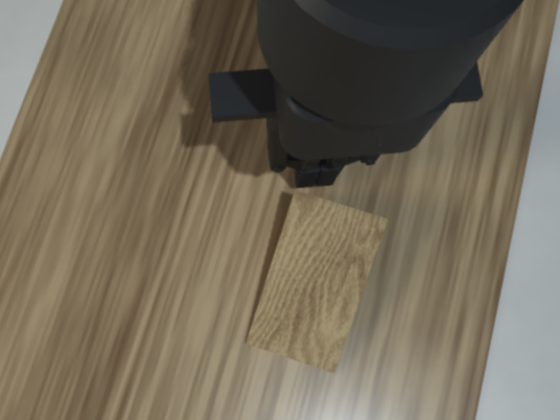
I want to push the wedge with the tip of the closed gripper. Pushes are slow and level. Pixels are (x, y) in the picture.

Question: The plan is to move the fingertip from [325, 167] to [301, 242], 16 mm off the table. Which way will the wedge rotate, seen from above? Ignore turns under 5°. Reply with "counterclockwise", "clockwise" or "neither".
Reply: counterclockwise
